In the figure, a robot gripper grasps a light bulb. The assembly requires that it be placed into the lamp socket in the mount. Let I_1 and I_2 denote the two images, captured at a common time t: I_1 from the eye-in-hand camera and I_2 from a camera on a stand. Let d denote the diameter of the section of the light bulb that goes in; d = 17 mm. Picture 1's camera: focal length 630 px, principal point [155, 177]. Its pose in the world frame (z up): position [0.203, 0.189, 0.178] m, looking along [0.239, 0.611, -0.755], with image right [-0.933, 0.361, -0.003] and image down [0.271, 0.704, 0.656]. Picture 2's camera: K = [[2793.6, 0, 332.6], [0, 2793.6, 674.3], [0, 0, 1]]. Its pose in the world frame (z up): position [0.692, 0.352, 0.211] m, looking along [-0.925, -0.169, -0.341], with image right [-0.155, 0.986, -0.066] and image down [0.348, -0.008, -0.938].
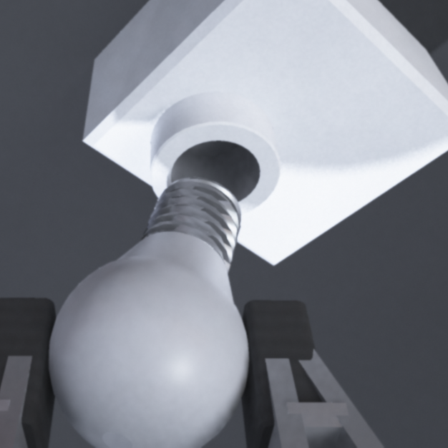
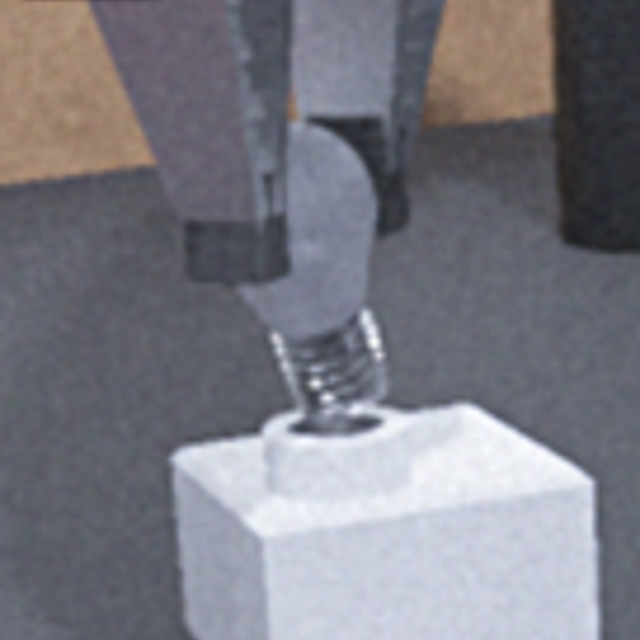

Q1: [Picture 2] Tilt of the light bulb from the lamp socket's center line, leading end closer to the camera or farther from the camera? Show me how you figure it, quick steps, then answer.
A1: If it were straight, the light bulb would be seen about 76° from end-on
It's seen about 65° from end-on
Its back end leans 76 - 65 = 11° closer to the camera, so its leading end points farther from the camera
So: farther
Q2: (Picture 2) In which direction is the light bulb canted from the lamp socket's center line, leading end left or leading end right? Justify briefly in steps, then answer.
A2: Leading end at [343, 399]
30 mm back along its center line: [296, 244]
If it were straight, that would be at [332, 227]
The difference has a component of 37.2 px left
At about 5.91 px/mm, that's 37.2 / 5.91 = 6.3 mm
Its back end leans asin(6.3 / 30) = 12° that way, so its leading end points right
So: right
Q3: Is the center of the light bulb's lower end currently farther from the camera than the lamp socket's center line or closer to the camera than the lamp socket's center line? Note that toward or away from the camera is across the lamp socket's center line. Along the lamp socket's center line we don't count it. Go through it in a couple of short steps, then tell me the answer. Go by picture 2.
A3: Picture 2: leading end at [343, 399], lamp socket at [335, 425]
Picture 1: leading end at [200, 210], lamp socket at [215, 175]
Let g be the gap along the axis, d the offset away from picture 2's camera, and s the offset to the right in picture 2
s ≈ 1.8 mm
In picture 2 it looks 4.4 mm out along the axis: 0.97 g + 0.26 d = 4.4
In picture 1 it looks -3.6 mm across the axis (right is positive): 0.92 d + 0.39 s = -3.6
Solving: g = 5.8 mm, d = -4.7 mm
So: closer
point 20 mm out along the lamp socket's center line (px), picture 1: [223, 250]
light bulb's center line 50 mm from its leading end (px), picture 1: [118, 437]
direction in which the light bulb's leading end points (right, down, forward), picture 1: [0.27, -0.57, 0.78]
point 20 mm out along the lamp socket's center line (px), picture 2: [328, 313]
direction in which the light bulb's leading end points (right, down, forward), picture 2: [0.27, 0.82, 0.51]
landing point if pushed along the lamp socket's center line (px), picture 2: [346, 431]
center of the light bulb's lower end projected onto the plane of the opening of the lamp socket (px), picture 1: [199, 190]
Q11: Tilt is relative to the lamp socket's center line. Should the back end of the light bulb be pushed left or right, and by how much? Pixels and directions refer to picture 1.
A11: Right, 15°
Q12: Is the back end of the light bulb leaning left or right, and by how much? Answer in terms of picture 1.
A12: Left, 15°
